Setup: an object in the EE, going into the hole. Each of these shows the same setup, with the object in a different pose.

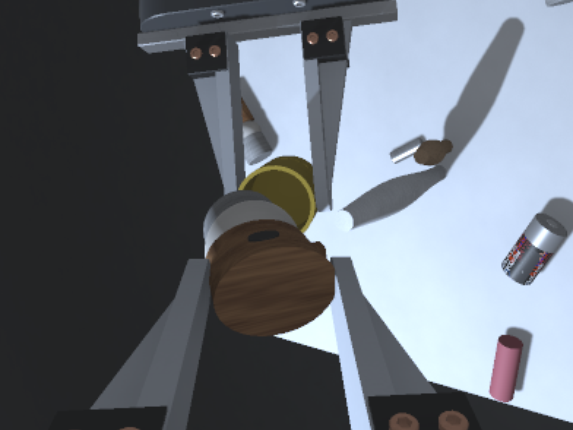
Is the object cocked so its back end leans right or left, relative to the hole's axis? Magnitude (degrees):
21.4 degrees right

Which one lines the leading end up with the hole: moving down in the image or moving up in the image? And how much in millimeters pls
4.7 mm up
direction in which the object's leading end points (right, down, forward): [-0.29, -0.07, 0.95]

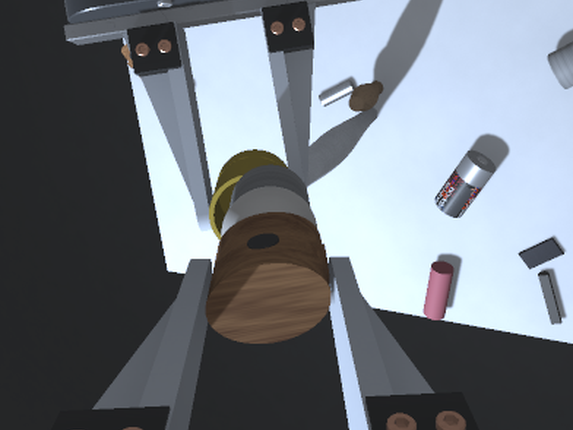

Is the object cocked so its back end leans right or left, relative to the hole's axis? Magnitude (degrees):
0.0 degrees

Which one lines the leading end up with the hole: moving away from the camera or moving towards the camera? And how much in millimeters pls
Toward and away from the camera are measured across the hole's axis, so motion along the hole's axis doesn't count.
6.2 mm away
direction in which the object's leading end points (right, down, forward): [-0.12, -0.25, 0.96]

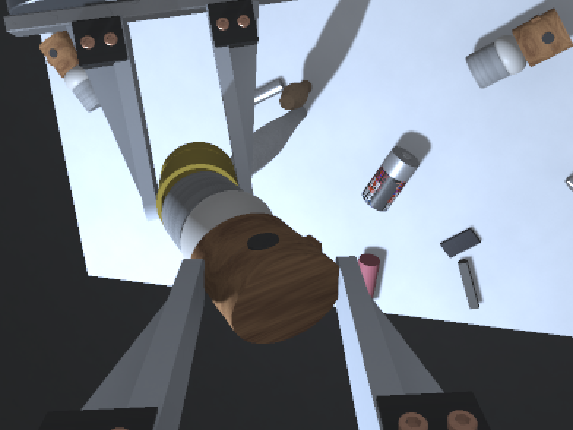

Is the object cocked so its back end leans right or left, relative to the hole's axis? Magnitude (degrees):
16.8 degrees right

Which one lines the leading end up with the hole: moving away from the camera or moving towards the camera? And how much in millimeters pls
4.5 mm away
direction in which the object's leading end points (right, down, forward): [-0.52, -0.22, 0.83]
